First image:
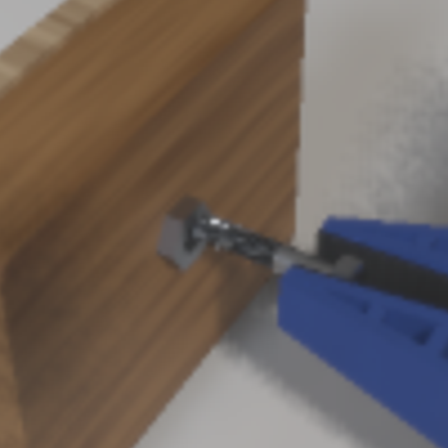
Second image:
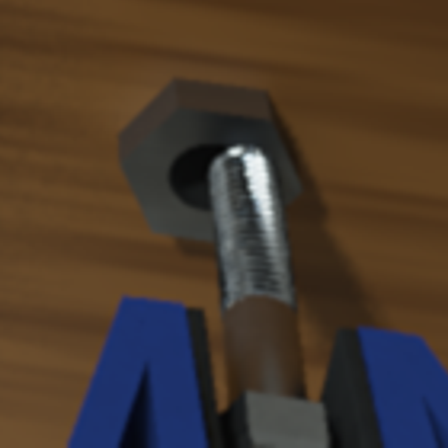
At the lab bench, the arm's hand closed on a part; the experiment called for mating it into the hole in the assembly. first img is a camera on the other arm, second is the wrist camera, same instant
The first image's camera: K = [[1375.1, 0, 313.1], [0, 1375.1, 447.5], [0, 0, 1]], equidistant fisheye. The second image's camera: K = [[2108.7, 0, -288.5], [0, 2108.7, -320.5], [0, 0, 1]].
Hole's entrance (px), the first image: x=193, y=236
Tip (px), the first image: x=201, y=225
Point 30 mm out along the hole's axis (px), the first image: x=352, y=296
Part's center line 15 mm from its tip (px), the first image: x=277, y=256
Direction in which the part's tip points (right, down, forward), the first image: [-0.88, -0.39, 0.28]
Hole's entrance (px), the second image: x=211, y=177
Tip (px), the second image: x=245, y=174
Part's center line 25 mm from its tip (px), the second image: x=271, y=433
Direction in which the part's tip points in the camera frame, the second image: [0.16, -0.42, 0.89]
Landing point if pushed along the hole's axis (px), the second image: x=244, y=172
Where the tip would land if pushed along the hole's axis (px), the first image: x=200, y=225
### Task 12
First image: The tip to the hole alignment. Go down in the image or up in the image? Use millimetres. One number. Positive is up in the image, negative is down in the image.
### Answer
-2.2
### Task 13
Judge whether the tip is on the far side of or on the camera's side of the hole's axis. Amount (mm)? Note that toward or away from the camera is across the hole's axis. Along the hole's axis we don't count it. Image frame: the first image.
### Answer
Far side, 1.0 mm
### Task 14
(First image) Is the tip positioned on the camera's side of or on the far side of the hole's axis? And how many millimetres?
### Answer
Far side, 1.0 mm
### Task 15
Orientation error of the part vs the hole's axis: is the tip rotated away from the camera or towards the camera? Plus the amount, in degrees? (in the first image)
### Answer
Away, 1°
